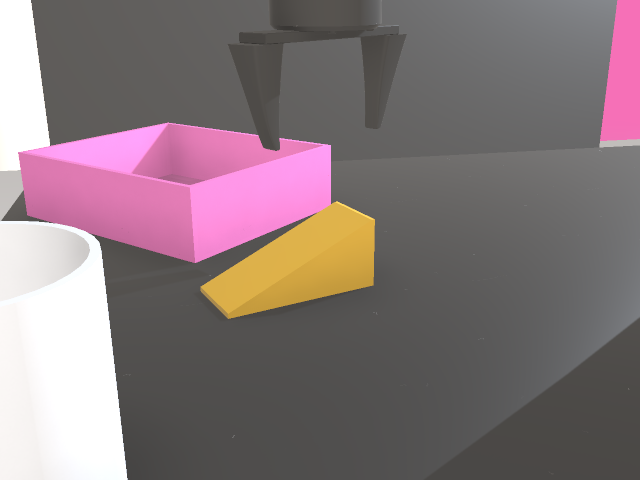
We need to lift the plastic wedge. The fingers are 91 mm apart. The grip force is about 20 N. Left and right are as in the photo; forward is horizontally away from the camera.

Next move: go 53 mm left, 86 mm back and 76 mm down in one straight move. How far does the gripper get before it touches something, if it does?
About 68 mm
